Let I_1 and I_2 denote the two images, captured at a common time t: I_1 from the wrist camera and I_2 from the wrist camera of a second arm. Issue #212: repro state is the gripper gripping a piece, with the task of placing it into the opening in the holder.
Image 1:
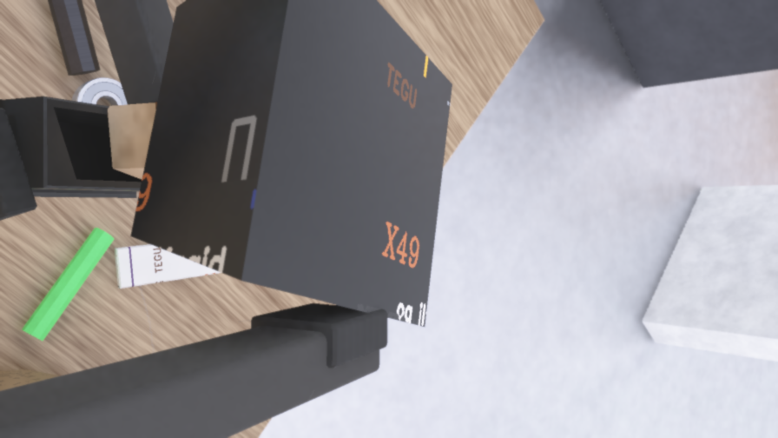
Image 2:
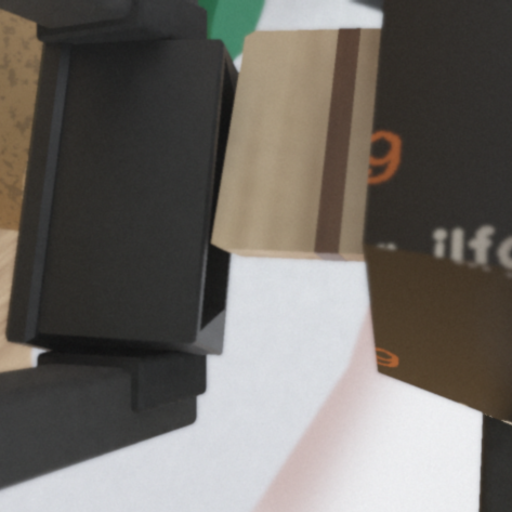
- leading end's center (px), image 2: (236, 155)
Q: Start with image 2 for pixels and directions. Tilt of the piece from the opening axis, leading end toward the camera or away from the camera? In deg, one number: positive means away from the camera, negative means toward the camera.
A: 0.0
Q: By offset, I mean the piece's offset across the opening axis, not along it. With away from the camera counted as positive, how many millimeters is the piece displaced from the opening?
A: 3.7 mm
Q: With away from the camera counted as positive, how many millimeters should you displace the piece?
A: -3.7 mm
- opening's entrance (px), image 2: (223, 203)
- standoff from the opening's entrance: 0.6 mm
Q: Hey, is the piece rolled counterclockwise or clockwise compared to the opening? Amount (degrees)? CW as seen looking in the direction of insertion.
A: 14.4° clockwise
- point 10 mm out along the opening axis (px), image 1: (173, 148)
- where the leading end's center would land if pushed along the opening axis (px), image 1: (161, 161)
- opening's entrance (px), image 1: (133, 150)
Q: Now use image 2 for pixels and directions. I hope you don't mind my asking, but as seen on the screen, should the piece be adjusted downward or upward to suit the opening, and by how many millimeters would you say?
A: Downward, 6.2 mm
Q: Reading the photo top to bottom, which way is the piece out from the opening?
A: Toward the top
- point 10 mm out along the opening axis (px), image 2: (301, 205)
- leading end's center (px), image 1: (163, 161)
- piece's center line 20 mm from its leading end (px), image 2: (392, 157)
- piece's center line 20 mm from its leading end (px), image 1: (244, 160)
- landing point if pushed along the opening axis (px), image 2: (231, 155)
